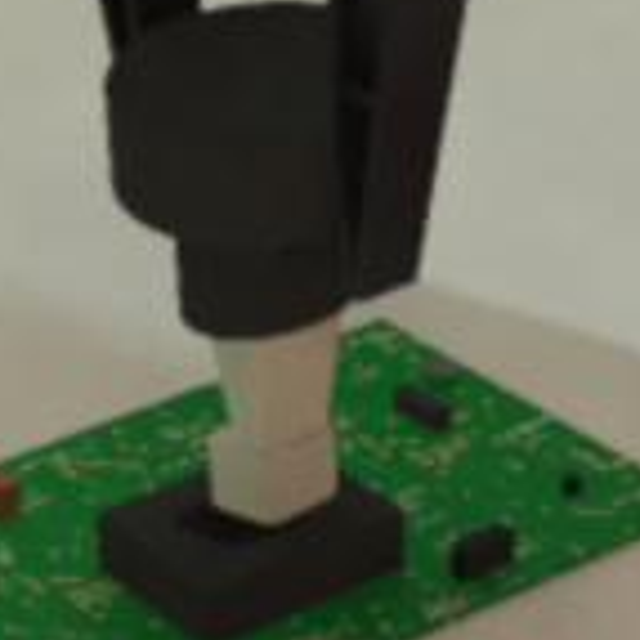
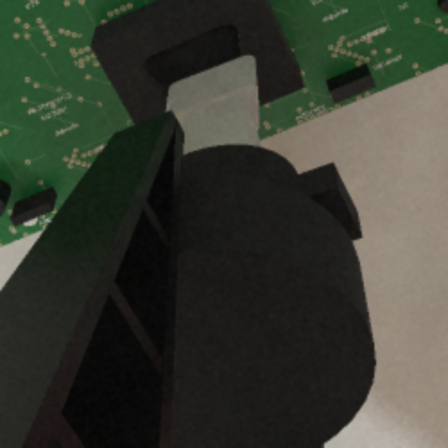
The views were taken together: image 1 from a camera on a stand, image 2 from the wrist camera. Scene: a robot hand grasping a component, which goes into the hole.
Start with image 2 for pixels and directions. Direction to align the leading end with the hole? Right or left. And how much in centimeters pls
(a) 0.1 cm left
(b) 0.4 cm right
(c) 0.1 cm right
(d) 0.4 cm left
d
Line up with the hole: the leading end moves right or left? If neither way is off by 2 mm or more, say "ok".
left
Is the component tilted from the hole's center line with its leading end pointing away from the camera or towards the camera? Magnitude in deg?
4 degrees towards
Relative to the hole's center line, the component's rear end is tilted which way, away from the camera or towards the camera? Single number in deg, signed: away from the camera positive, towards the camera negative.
4
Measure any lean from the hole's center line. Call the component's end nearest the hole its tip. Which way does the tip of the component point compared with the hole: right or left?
Right
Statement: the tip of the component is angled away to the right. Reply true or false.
true
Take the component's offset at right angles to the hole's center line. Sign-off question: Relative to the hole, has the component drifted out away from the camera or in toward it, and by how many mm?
Out away from the camera, 3 mm
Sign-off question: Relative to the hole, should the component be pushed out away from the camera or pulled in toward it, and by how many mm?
In toward the camera, 3 mm
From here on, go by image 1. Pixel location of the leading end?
(282, 494)
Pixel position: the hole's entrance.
(250, 510)
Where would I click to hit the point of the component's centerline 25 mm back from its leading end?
(276, 351)
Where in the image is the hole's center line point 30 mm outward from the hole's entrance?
(247, 329)
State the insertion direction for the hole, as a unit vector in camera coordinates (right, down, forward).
[0.03, 0.89, 0.46]
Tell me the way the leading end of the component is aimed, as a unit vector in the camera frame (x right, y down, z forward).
[0.06, 0.85, 0.53]
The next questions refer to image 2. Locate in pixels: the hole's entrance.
(199, 67)
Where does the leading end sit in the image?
(220, 88)
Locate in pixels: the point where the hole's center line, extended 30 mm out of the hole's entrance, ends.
(200, 144)
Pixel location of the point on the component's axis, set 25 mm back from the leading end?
(217, 163)
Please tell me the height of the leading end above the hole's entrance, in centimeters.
0.4
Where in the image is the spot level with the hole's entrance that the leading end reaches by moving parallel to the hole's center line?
(219, 79)
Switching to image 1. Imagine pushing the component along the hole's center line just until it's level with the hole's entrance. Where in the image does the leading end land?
(282, 517)
